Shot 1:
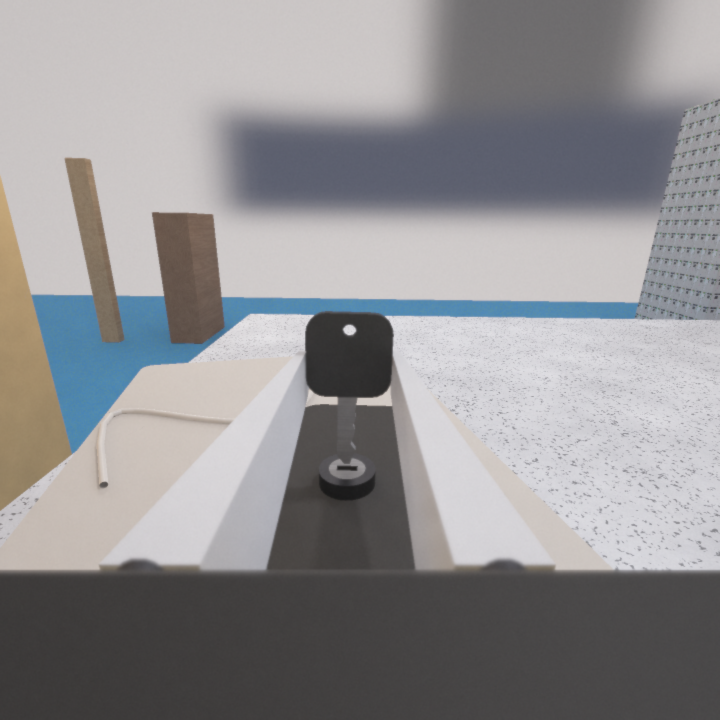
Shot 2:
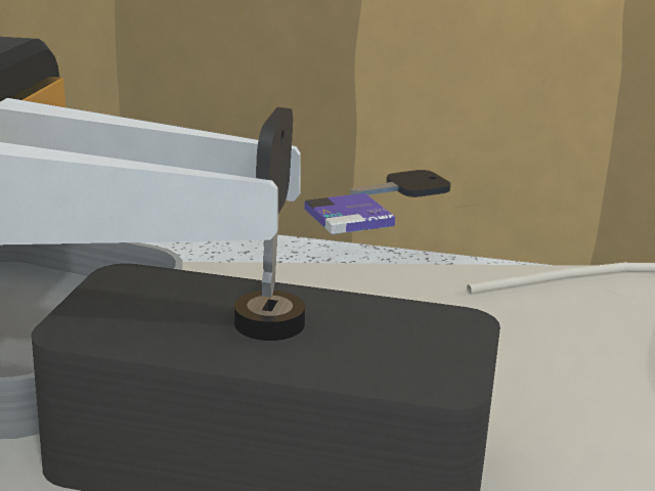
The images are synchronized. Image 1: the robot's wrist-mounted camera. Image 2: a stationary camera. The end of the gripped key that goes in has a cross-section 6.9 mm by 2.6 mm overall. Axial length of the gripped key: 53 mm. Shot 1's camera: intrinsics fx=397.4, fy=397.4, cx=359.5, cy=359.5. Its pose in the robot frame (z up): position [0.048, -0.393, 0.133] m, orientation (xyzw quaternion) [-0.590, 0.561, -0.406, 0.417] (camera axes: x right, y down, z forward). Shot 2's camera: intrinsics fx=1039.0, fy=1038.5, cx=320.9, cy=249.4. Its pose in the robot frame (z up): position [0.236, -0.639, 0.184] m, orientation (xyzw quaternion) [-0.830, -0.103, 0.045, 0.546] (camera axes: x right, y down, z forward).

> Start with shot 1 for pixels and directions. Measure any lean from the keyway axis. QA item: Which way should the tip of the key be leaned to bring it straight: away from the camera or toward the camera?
The tip should be leaned 2° away from the camera.
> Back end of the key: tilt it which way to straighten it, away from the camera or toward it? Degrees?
Toward the camera, 2°
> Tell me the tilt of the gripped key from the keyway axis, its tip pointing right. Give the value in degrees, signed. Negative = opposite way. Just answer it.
-1
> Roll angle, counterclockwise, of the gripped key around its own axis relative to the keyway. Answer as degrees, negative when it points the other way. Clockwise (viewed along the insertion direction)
2
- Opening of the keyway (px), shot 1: [347, 468]
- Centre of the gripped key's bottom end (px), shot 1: [347, 461]
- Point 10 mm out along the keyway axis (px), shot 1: [347, 443]
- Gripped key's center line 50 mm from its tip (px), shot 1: [349, 321]
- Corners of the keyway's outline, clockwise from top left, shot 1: [337, 465], [357, 466], [357, 471], [336, 470]
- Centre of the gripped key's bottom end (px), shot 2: [267, 295]
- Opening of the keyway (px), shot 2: [269, 305]
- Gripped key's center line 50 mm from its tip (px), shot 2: [276, 126]
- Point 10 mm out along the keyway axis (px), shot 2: [270, 273]
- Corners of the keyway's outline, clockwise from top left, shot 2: [268, 299], [278, 300], [271, 311], [261, 310]
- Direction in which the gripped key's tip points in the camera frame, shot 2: [-0.07, 0.91, 0.42]
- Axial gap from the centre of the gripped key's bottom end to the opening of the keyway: 3.1 mm
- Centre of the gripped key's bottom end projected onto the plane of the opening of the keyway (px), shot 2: [267, 305]
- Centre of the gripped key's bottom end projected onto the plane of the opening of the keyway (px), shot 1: [347, 469]
